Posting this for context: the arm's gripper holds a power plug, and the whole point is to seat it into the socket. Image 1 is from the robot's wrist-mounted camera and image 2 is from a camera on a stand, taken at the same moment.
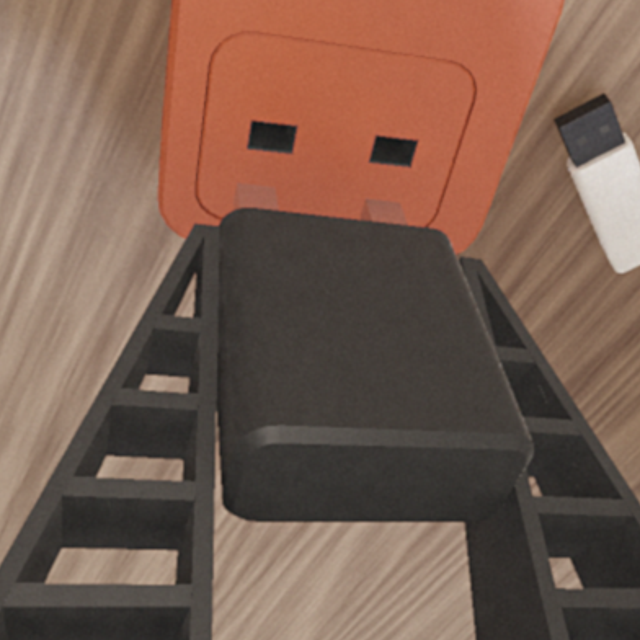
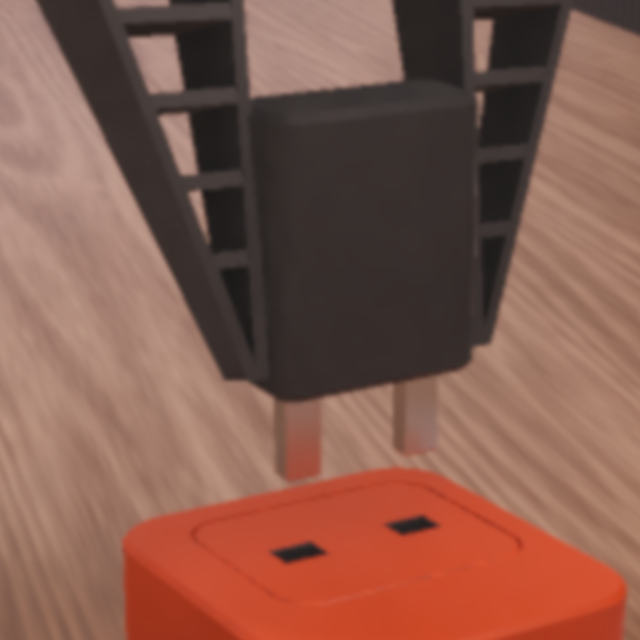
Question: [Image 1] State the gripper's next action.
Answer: Roll the power plug 2.3° counterclockwise, as seen from its back end. Move the power plug 0.0048 m right and 0.0035 m towards the camera. Then slide it straight in.

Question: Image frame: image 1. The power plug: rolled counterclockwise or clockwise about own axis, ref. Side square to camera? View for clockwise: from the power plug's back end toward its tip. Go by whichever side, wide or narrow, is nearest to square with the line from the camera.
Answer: clockwise
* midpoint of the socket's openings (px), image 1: [334, 144]
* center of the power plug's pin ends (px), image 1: [317, 200]
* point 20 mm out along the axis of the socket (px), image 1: [349, 209]
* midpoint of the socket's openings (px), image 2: [356, 538]
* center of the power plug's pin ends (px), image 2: [357, 463]
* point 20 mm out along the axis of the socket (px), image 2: [358, 422]
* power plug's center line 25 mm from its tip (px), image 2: [357, 314]
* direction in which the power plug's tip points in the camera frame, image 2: [-0.01, 0.90, 0.43]
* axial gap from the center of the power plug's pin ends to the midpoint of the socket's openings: 0.0108 m
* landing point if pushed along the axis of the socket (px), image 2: [356, 524]
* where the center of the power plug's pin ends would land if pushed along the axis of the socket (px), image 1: [311, 166]

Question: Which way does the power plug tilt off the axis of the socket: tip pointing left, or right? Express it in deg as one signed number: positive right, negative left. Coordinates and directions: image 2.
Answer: 1.3
